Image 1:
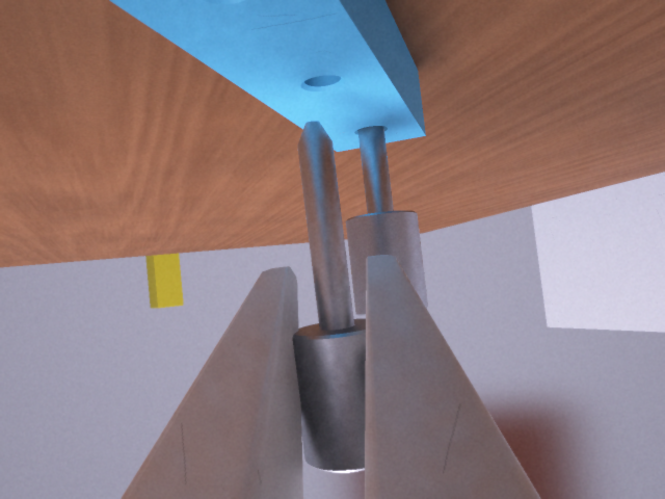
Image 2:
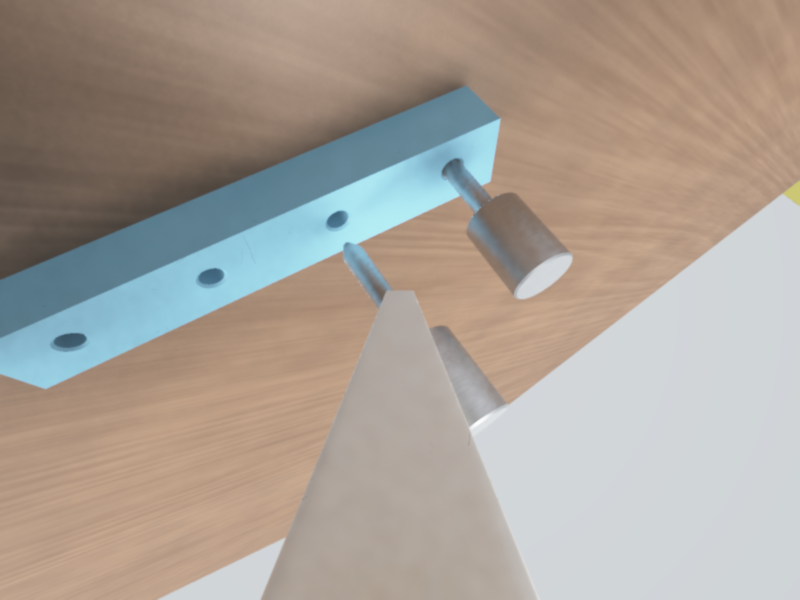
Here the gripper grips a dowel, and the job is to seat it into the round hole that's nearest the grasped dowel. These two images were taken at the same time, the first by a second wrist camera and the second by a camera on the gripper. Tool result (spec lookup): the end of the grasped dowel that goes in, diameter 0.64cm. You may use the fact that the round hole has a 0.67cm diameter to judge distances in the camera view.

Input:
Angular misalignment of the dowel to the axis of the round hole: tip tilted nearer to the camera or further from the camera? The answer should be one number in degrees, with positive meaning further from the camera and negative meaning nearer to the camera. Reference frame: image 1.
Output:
-5
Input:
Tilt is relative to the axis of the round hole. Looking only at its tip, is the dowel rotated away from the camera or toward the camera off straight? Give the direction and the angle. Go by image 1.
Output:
Toward the camera, 5°
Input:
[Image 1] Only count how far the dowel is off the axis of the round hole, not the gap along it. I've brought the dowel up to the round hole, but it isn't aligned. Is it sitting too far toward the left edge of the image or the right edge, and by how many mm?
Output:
The left edge, 3 mm
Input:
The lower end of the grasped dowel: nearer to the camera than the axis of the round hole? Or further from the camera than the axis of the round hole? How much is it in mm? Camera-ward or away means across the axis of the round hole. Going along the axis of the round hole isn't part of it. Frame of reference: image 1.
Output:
0 mm
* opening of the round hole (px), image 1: [323, 83]
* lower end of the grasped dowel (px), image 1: [312, 122]
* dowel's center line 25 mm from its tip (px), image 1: [329, 261]
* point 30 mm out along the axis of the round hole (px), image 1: [341, 248]
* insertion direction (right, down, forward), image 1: [-0.11, -0.99, 0.06]
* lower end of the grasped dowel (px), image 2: [346, 245]
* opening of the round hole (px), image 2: [338, 221]
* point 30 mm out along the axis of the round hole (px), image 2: [386, 301]
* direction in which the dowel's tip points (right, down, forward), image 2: [-0.53, -0.73, 0.42]
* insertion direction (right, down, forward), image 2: [-0.47, -0.76, 0.45]
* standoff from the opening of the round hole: 7 mm
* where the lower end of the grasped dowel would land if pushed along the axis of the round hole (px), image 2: [336, 228]
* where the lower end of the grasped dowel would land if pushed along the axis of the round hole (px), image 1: [308, 84]
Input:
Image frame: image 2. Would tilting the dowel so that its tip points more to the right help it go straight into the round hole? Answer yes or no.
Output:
yes
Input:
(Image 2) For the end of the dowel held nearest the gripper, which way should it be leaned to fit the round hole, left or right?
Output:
left
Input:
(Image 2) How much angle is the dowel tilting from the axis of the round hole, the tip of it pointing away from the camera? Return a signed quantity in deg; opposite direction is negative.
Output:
-1
